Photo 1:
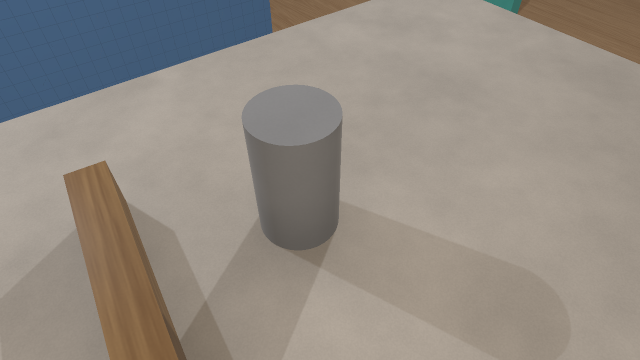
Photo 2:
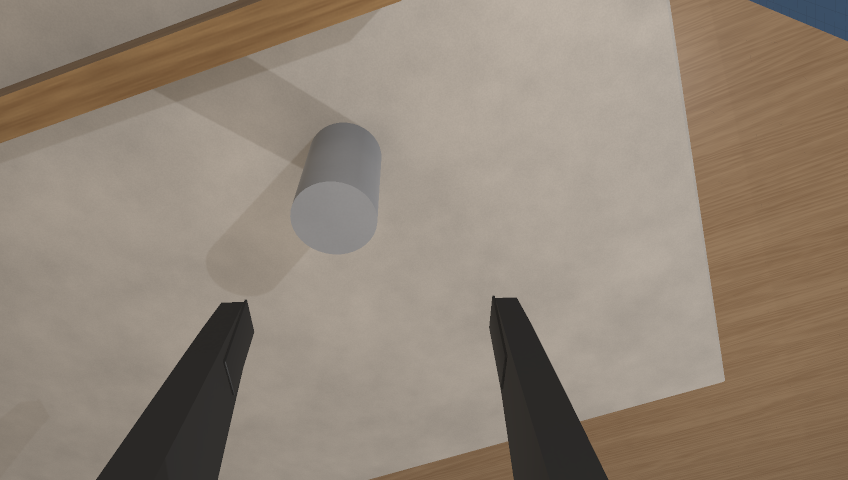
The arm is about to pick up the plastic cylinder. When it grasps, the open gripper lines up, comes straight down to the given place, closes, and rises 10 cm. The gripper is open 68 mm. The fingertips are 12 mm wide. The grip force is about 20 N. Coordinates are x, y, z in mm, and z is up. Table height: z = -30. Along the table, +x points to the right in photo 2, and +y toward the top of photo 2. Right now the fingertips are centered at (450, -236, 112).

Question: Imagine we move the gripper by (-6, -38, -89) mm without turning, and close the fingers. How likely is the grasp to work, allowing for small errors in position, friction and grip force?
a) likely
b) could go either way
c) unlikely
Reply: c

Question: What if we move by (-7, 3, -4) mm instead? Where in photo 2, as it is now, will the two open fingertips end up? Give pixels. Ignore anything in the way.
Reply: (226, 298) and (464, 294)

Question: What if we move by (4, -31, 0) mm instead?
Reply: (282, 388) and (497, 383)

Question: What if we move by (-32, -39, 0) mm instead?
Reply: (171, 408) and (384, 403)

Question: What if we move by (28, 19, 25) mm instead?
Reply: (335, 323) and (630, 318)
